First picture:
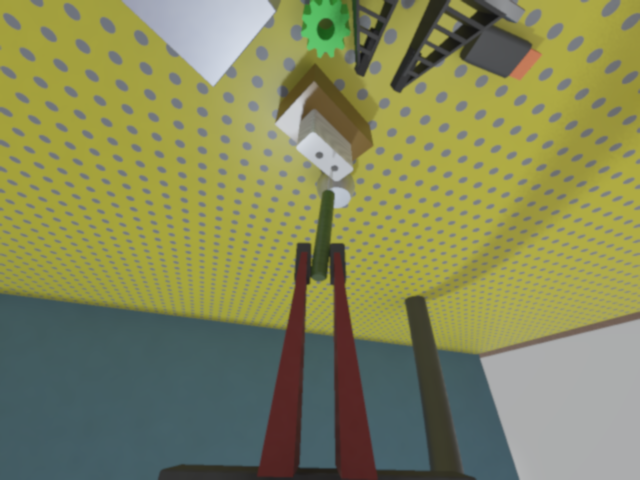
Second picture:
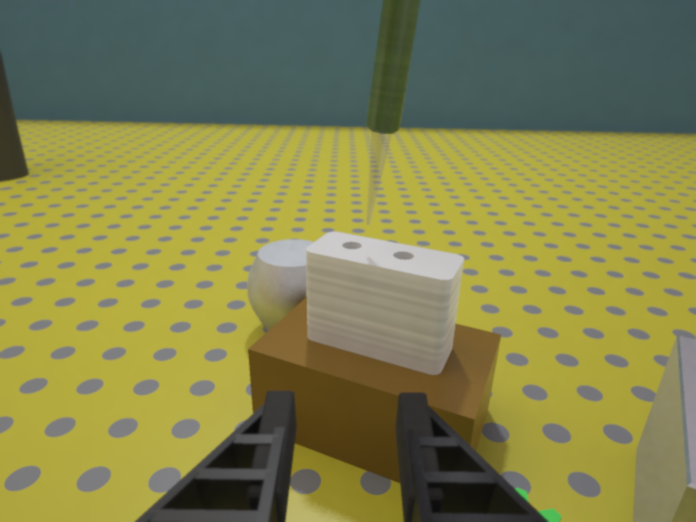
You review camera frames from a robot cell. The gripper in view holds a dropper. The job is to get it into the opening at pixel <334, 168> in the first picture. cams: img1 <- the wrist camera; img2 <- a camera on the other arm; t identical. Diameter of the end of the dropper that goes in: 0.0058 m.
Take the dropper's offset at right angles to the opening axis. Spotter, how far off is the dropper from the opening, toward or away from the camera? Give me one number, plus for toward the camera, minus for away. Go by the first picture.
+5.9 mm
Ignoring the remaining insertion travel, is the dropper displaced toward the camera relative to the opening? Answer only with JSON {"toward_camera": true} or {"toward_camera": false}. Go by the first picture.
{"toward_camera": true}
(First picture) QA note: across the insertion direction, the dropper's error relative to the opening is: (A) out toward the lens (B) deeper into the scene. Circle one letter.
A
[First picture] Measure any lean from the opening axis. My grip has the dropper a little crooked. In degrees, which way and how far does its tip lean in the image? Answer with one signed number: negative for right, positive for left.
-5°
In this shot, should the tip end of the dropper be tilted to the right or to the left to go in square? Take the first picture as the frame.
It should be tilted to the left.
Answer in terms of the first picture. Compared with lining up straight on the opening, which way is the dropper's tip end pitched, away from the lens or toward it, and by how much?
Away from the lens, 3°
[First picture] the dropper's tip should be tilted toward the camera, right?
yes
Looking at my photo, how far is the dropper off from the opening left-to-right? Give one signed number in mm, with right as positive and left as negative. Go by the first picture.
-2.3 mm
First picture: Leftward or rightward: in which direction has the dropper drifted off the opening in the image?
Leftward
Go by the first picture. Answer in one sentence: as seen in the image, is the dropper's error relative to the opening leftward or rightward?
Its error is leftward.
